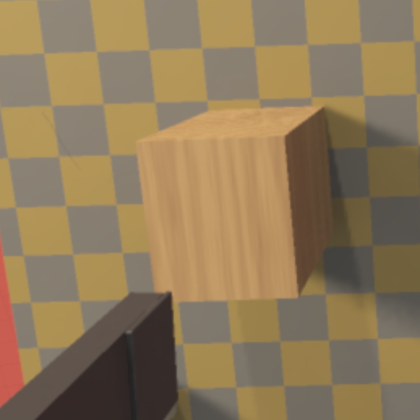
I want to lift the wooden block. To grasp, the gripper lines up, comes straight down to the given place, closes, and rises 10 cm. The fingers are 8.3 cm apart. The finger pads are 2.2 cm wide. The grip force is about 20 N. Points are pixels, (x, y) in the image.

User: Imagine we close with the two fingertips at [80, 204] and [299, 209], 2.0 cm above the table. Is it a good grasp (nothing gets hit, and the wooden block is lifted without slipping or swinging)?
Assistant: No
